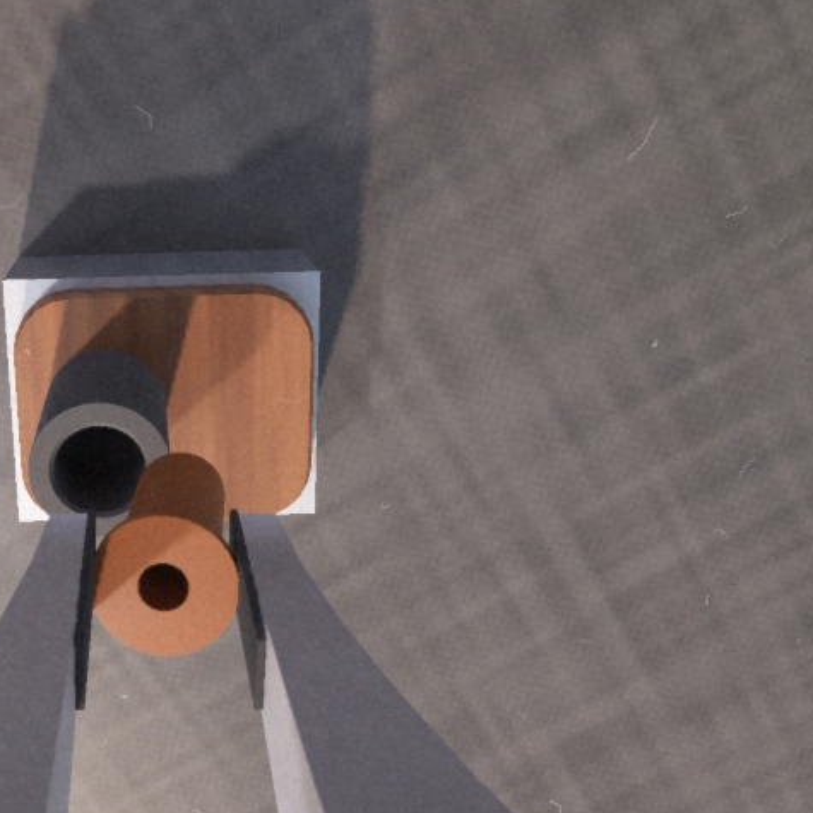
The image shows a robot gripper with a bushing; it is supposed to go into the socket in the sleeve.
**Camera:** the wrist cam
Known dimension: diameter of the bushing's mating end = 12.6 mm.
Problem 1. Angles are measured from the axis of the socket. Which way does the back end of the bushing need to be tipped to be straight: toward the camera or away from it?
The back end needs to be tipped away from the camera.
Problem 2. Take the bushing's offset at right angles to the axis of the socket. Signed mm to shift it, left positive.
12.0 mm
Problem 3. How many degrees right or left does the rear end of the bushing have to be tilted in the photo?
6.0° right.
